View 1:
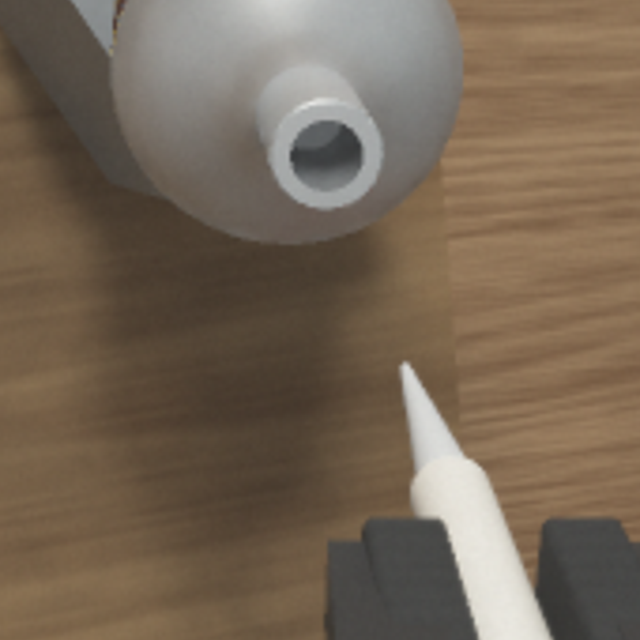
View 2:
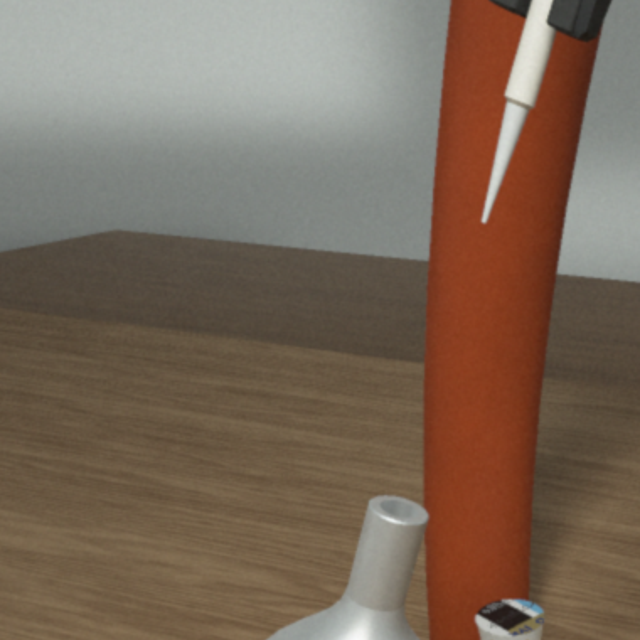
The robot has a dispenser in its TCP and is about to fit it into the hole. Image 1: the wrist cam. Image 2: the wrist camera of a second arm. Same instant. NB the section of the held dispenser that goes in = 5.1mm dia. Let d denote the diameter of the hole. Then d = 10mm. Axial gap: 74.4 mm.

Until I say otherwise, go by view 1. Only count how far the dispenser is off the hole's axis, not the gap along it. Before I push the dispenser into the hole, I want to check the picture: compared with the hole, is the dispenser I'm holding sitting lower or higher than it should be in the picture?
lower

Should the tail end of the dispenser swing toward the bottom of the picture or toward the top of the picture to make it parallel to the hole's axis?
up

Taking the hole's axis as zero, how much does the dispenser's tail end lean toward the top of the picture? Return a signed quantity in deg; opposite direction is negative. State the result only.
-3
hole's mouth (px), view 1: [327, 156]
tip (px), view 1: [405, 368]
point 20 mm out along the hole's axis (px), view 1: [343, 192]
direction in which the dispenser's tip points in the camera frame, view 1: [-0.03, -0.50, 0.86]
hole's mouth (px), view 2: [399, 508]
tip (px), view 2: [483, 222]
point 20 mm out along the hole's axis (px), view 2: [418, 438]
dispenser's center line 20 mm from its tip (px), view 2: [510, 132]
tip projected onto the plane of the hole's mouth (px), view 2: [406, 505]
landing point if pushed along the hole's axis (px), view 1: [325, 181]

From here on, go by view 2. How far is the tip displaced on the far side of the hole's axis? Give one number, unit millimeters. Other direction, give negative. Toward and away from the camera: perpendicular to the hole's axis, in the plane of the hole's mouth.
3

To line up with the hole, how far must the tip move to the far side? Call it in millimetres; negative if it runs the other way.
-3

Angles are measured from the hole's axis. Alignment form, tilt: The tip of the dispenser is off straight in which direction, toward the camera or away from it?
The tip is off straight by 2° toward the camera.

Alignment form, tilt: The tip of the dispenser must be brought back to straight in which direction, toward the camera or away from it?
The tip must be brought back 2° away from the camera.
